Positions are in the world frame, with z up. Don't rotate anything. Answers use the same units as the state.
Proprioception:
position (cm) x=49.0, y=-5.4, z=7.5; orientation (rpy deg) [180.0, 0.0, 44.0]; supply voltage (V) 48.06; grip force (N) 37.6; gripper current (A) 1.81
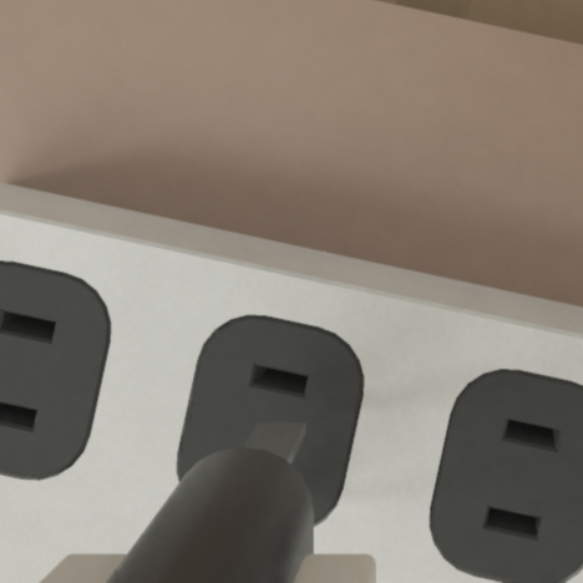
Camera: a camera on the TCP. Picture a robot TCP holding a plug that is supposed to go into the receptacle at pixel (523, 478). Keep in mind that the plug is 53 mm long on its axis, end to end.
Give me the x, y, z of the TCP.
x=49.0, y=-5.4, z=7.5
